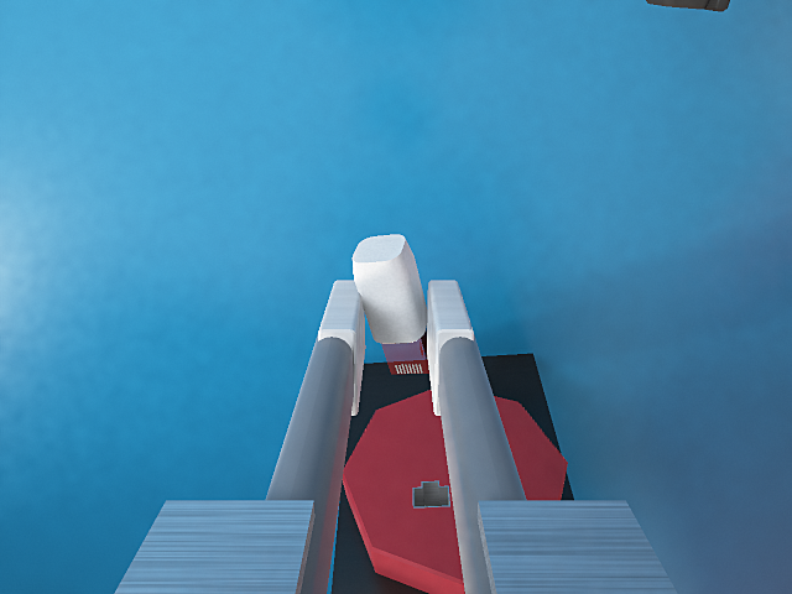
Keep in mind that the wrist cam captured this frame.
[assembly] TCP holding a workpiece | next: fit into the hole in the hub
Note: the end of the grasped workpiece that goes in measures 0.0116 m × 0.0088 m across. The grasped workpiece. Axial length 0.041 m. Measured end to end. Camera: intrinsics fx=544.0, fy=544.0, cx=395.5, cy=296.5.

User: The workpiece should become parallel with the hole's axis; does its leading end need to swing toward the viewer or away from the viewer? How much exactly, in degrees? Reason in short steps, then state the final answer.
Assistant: If it were straight, the workpiece would be seen about 45° from end-on
It's seen about 48° from end-on
Its tail end leans 48 - 45 = 3° away from the viewer, so its leading end points toward the viewer
So: away, 3°
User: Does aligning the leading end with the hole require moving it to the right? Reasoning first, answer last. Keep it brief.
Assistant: Leading end at (412, 366), hole at (431, 496)
Gap along the axis ≈ 61.4 mm
Pushed straight in, it lands at (423, 486)
Its miss has a component of 6.5 px to the left
Scale that way ≈ 2.8 px/mm
Offset = 6.5 / 2.8 = 2.3 mm
So: yes
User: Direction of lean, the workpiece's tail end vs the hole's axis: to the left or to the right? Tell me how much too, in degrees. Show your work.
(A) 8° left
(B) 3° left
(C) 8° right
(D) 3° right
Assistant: Leading end at (412, 366)
30 mm back along its center line: (388, 283)
If it were straight, that would be at (404, 284)
The difference has a component of 15.9 px to the left
At about 3.86 px/mm, that's 15.9 / 3.86 = 4.1 mm
Its tail end leans asin(4.1 / 30) = 8° that way, so its leading end points to the right
So: A
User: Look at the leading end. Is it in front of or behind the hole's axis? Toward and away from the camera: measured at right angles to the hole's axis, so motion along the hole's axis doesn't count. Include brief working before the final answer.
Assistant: Leading end at (412, 366), hole at (431, 496)
Gap along the axis ≈ 61.4 mm
Pushed straight in, it lands at (423, 486)
Its miss has a component of 11.4 px away from the viewer
Scale that way ≈ 2.52 px/mm
Offset = 11.4 / 2.52 = 4.5 mm
So: behind
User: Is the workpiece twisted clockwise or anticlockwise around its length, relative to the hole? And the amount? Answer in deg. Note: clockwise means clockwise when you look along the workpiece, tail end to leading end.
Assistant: clockwise, 11°
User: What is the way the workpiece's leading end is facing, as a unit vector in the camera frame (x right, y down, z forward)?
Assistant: [0.22, 0.80, 0.56]
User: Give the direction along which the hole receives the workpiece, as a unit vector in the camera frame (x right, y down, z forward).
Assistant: [0.09, 0.78, 0.62]
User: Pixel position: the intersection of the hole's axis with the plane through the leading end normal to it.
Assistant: (421, 377)
